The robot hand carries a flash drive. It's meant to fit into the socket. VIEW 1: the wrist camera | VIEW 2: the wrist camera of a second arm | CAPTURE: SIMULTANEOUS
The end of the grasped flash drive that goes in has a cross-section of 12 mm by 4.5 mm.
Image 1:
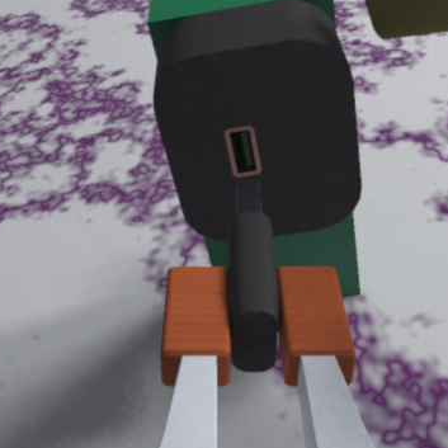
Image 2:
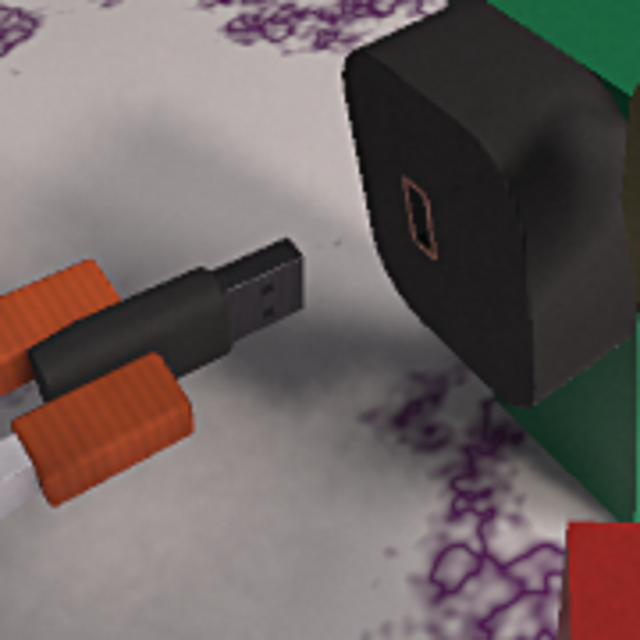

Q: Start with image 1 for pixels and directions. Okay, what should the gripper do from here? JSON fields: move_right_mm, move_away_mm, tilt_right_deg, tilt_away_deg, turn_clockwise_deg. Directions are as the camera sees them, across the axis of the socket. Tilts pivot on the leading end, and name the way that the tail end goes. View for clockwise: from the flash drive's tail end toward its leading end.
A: {"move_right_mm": 0.2, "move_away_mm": 3.0, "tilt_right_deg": 1, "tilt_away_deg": 6, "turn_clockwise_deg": -10}
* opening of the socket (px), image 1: [243, 152]
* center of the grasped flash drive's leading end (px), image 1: [247, 203]
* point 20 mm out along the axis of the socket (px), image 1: [248, 211]
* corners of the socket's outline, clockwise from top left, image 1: [228, 132], [249, 129], [257, 170], [237, 173]
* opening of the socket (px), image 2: [420, 218]
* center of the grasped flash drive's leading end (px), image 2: [296, 272]
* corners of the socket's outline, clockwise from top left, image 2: [406, 181], [424, 197], [433, 254], [416, 239]
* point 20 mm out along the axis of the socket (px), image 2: [306, 283]
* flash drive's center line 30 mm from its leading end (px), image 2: [86, 370]
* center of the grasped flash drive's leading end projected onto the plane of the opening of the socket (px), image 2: [418, 204]
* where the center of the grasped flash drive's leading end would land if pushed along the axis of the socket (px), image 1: [241, 141]
